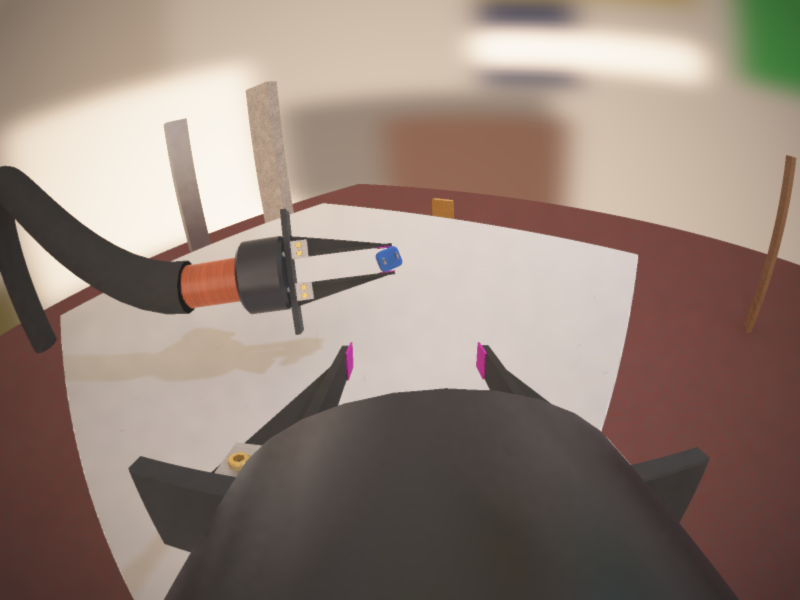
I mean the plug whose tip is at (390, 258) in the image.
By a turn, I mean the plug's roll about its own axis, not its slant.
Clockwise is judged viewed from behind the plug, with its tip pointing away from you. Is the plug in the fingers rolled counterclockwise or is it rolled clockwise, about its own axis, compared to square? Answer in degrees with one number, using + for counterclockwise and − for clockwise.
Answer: -15.9

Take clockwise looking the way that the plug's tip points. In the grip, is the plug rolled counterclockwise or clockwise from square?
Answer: Clockwise

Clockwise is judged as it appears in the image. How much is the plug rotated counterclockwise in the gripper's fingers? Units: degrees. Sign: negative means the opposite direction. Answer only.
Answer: +15.9

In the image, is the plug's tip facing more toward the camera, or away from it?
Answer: Toward

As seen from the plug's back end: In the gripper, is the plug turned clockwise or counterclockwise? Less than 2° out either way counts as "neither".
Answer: Clockwise
